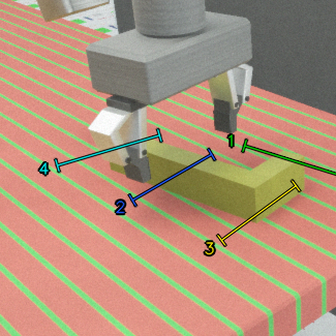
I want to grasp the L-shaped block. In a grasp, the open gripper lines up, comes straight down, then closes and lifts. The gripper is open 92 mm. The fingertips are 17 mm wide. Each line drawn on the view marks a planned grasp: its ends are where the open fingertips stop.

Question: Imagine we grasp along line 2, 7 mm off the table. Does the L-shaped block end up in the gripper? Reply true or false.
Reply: true
